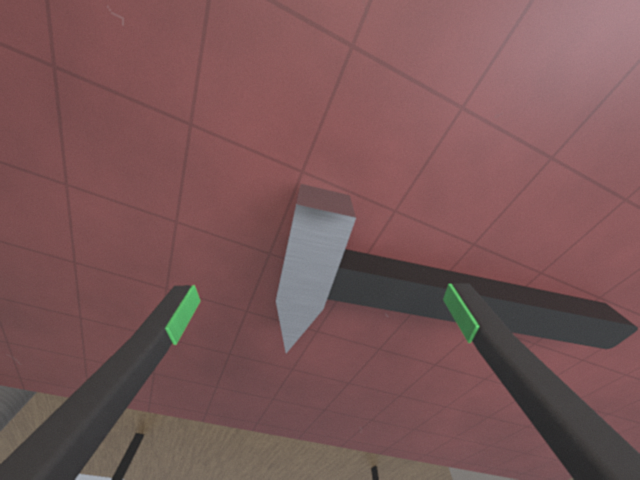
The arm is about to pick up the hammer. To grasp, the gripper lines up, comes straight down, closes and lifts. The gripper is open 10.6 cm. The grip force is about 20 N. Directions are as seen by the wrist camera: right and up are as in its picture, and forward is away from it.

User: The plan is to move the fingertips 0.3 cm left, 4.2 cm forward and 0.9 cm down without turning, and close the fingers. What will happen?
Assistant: A finger hits the hammer on the way in.

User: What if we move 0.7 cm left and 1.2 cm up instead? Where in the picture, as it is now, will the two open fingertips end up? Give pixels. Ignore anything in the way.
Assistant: [180, 265] and [428, 263]
